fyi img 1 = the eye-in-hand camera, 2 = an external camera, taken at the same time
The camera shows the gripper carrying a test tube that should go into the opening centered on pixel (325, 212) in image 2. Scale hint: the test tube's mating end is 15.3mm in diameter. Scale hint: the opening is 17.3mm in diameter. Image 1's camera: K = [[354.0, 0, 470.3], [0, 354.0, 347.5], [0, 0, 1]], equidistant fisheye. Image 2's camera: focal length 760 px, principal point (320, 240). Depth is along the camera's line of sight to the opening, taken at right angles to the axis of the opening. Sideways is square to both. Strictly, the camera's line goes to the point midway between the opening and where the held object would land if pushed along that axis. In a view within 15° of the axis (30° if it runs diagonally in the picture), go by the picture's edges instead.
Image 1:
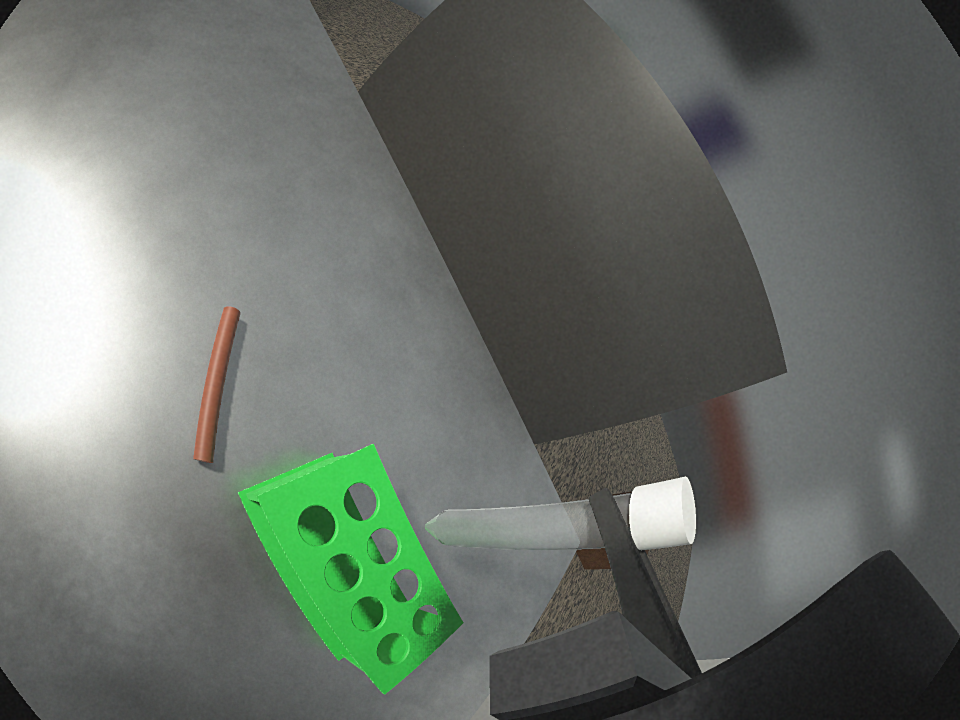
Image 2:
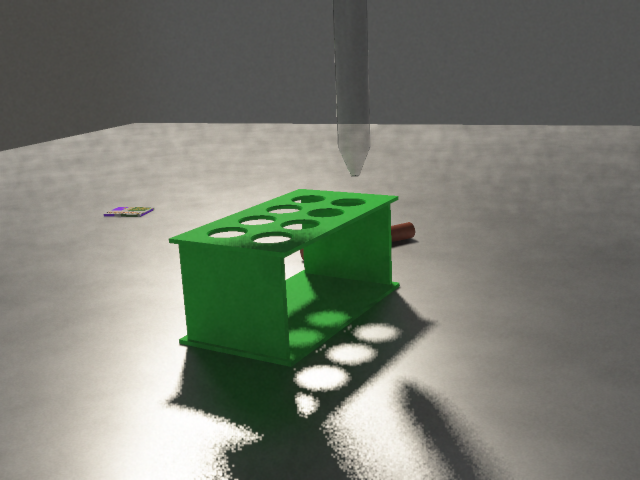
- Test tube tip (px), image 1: (428, 526)
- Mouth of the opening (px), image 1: (384, 546)
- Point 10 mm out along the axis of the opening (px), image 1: (397, 549)
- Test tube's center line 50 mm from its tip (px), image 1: (520, 528)
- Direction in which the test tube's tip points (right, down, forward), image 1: [-0.70, 0.33, 0.63]
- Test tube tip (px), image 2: (355, 175)
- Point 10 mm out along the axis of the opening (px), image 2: (324, 192)
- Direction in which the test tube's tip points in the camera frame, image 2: [0.04, 0.97, 0.25]
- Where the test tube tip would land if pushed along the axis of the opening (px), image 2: (356, 213)
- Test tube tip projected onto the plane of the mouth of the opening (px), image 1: (404, 524)

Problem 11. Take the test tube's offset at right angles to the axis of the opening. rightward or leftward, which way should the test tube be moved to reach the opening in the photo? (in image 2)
leftward

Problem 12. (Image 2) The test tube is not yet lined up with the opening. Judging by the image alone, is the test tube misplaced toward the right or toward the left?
Toward the right

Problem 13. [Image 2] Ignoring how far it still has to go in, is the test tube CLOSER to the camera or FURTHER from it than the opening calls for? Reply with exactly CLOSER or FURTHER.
CLOSER

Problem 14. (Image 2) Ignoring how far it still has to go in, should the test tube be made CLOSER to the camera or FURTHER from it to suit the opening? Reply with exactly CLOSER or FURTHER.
FURTHER

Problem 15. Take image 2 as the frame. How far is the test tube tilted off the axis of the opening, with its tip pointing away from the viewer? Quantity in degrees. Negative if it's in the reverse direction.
-1

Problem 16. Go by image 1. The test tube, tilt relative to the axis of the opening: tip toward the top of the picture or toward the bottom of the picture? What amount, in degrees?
0 degrees

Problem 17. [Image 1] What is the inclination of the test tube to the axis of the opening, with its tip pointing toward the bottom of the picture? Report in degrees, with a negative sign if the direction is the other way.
0
